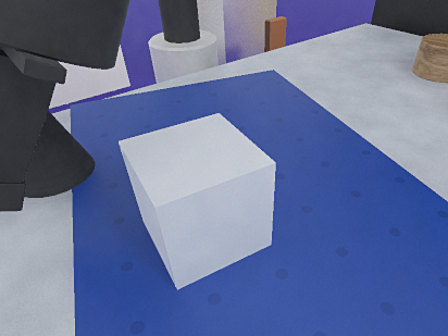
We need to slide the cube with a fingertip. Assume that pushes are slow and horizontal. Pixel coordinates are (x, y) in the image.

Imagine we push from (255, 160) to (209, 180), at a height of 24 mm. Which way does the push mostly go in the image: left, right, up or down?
left

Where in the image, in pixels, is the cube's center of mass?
(199, 196)

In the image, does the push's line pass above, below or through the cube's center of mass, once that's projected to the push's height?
Above it

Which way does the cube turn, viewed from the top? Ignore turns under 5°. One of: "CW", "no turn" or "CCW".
CCW
